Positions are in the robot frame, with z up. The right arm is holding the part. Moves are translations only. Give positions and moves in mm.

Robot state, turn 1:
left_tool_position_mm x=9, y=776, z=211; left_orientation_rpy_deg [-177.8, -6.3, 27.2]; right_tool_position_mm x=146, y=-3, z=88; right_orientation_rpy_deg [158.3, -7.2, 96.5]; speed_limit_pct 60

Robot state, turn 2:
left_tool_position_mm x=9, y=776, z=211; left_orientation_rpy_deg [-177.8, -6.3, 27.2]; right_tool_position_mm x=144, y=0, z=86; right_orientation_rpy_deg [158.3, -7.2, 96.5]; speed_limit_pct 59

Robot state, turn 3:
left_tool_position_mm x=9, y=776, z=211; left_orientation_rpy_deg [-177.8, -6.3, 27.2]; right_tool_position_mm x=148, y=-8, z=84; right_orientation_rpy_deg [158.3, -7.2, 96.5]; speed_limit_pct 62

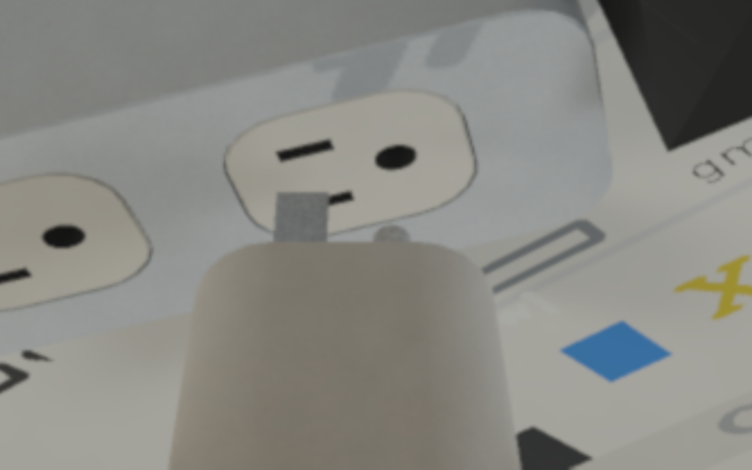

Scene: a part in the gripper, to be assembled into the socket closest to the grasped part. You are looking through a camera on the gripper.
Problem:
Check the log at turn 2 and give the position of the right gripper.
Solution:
x=144, y=0, z=86
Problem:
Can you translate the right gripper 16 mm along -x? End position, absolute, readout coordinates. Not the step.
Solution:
x=132, y=-8, z=84
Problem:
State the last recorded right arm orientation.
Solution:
[158.3, -7.2, 96.5]
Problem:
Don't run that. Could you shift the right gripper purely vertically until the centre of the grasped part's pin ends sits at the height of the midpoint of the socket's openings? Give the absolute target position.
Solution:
x=148, y=-8, z=71
